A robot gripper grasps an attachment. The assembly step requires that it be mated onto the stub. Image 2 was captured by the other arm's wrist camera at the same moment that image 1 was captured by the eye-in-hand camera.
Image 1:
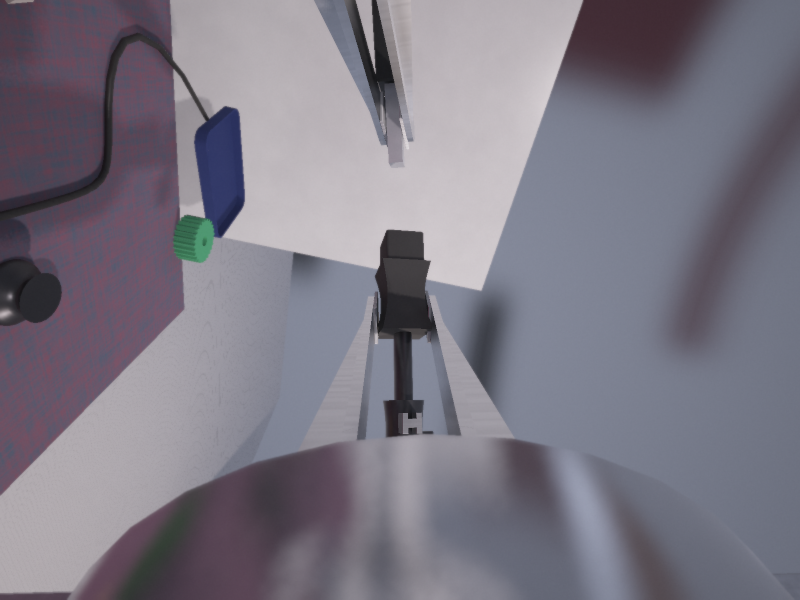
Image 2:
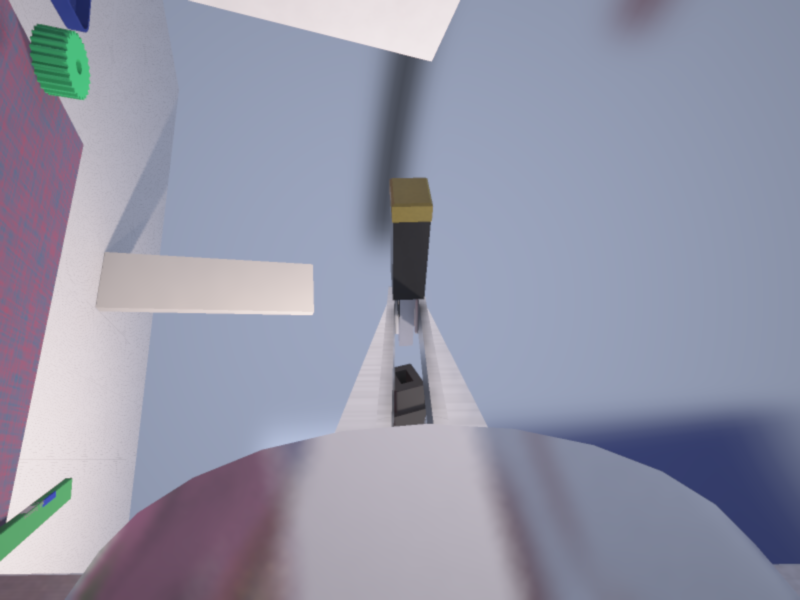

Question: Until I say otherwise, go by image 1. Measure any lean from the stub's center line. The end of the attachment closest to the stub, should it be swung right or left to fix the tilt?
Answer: It should be swung left.

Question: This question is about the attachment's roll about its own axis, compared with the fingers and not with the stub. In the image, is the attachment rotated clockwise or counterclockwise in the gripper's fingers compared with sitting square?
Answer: clockwise

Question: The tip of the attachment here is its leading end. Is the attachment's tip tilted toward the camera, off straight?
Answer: No.

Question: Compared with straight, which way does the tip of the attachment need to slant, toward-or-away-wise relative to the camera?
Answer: Toward the camera

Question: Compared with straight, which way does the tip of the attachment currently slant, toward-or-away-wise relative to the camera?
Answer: Away from the camera

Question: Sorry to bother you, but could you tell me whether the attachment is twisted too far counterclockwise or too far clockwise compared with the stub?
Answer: Clockwise

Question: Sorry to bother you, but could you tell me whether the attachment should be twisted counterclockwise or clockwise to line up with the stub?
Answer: Counterclockwise
